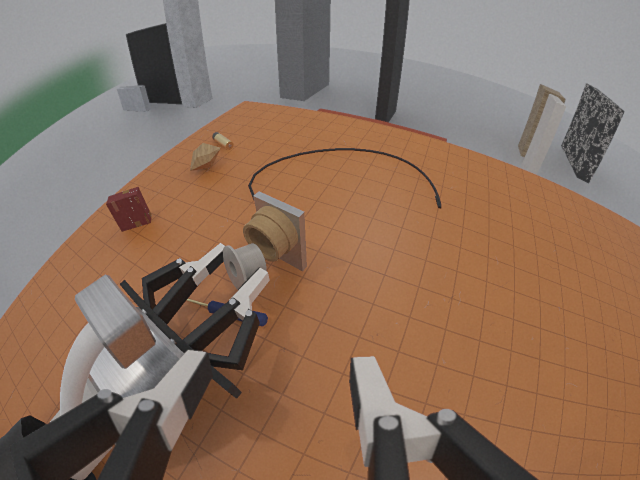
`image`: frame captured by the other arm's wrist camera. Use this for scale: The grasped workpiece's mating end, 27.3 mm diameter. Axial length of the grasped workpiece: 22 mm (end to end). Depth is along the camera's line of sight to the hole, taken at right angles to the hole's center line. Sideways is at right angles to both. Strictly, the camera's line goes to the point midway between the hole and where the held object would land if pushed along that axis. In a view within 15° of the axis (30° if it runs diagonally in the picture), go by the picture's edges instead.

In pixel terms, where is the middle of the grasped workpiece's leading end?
(257, 259)

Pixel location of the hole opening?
(260, 243)

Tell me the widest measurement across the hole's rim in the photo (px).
36 px

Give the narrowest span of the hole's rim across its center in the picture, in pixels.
15 px

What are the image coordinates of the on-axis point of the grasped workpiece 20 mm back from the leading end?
(235, 268)

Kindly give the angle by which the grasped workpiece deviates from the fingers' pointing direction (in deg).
22.0°

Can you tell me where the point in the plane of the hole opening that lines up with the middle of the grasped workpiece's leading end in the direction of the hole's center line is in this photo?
(266, 250)

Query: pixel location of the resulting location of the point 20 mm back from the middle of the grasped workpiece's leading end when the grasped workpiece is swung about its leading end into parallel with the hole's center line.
(240, 276)

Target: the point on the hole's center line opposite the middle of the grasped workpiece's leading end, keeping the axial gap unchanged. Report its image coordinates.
(251, 252)

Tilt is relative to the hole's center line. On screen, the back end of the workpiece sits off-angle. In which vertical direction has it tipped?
Up

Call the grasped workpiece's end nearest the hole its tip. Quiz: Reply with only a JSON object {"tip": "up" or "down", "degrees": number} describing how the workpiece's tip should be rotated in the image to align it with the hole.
{"tip": "up", "degrees": 22.0}

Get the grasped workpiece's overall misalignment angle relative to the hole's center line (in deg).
22.0°
